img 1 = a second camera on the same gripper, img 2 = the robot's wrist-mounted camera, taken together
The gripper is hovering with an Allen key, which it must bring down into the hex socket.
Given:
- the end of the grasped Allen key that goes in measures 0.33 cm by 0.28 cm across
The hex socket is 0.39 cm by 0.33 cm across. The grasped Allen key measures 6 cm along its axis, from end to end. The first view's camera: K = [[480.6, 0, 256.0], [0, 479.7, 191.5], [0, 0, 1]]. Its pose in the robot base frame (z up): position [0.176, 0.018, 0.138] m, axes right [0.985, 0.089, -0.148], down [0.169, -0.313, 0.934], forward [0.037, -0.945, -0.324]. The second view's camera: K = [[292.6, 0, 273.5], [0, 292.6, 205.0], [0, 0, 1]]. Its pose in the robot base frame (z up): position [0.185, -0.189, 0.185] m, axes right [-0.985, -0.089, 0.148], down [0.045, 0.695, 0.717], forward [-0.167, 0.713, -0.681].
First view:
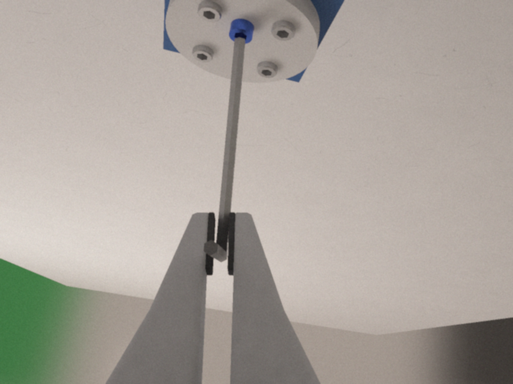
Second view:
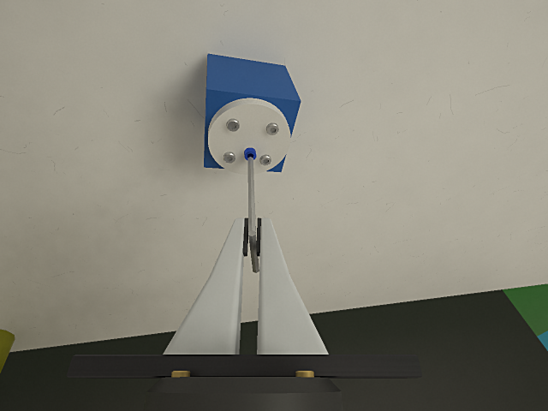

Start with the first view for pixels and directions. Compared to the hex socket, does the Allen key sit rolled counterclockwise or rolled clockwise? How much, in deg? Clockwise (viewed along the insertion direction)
Can't tell exactly from this view: somewhere between 16 deg clockwise and 17 deg counterclockwise. I'd look again from closer, or from another side.
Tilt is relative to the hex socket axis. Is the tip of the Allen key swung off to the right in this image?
No.
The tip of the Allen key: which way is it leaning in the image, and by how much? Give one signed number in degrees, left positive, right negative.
5°
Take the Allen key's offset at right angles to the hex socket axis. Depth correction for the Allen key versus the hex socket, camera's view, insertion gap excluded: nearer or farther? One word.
farther
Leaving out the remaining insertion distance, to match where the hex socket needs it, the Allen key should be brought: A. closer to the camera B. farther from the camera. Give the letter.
B
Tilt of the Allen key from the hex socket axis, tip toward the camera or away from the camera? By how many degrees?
toward, 7 deg
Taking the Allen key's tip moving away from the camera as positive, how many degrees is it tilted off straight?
-7°
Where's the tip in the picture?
[240, 39]
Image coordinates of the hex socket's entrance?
[240, 36]
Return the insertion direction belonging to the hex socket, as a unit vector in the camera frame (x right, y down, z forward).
[0.15, -0.93, 0.32]
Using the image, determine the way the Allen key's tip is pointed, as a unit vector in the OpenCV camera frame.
[0.07, -0.98, 0.20]
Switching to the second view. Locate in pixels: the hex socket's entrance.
[250, 156]
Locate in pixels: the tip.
[250, 159]
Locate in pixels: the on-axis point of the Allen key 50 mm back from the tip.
[252, 221]
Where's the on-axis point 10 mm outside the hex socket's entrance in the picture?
[252, 167]
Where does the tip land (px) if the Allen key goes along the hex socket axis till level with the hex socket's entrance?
[250, 157]
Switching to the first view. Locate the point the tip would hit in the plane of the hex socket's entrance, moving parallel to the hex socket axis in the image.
[240, 34]
